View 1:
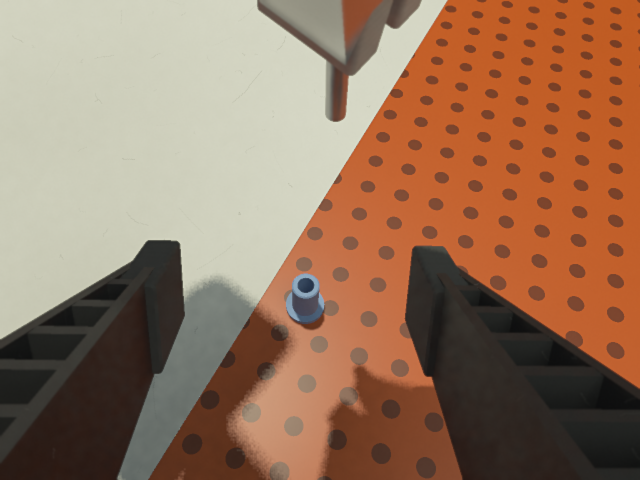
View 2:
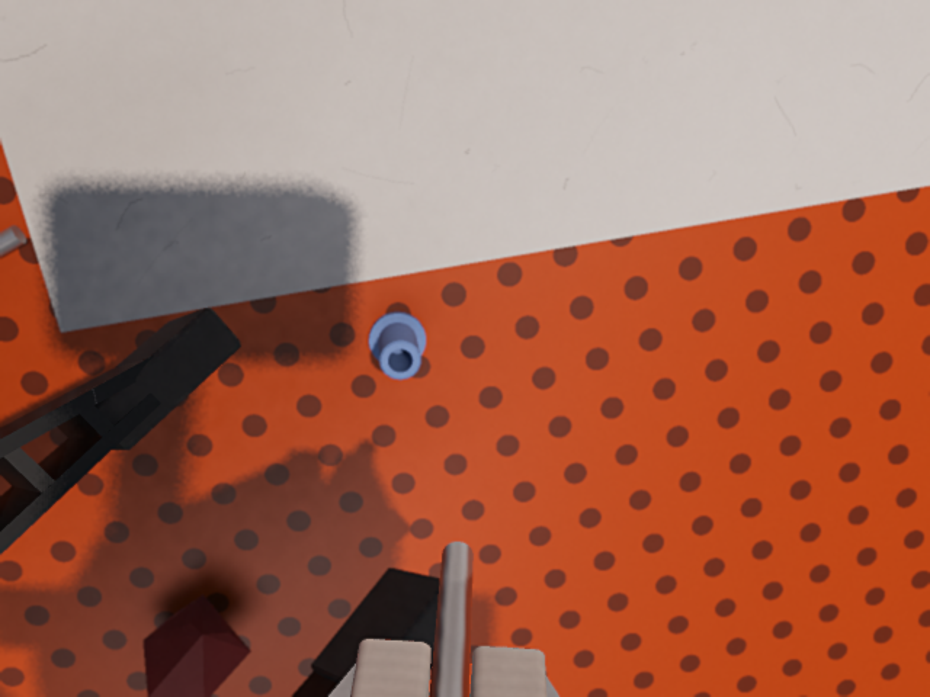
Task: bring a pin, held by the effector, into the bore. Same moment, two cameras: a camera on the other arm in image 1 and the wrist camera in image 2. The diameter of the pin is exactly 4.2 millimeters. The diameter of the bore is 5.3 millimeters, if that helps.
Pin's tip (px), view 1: (335, 113)
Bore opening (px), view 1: (305, 285)
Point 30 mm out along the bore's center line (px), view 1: (307, 233)
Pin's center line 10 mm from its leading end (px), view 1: (337, 79)
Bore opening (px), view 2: (400, 360)
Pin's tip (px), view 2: (457, 555)
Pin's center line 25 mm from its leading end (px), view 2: (449, 693)
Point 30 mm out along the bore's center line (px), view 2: (408, 416)
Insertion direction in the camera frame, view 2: [-0.12, -0.31, 0.94]
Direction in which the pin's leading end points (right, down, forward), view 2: [0.03, -0.36, 0.93]
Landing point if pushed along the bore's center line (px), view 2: (421, 372)
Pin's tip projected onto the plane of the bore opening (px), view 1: (320, 280)

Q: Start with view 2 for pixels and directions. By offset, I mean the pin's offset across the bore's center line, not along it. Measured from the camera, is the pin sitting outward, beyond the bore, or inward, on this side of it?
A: Outward

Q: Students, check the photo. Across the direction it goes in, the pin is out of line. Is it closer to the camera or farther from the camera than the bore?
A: Farther

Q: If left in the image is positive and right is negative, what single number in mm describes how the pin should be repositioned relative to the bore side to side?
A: +3.8 mm

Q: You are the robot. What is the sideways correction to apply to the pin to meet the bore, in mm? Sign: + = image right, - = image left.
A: -3.8 mm

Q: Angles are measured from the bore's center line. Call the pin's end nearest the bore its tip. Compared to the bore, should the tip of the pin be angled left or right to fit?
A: Left.

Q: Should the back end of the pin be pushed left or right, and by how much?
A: Right, 9°

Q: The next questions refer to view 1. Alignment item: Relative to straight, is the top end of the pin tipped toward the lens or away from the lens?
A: The top end is tipped 9° toward the lens.

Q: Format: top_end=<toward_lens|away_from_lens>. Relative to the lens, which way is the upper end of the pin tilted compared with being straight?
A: top_end=toward_lens
